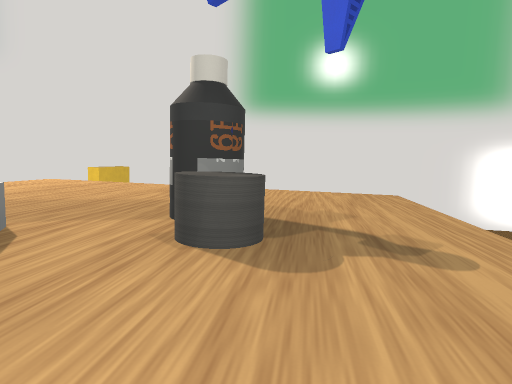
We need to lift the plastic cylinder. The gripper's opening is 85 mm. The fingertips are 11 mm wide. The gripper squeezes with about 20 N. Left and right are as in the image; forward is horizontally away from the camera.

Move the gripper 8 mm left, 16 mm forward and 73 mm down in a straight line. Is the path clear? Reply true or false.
true
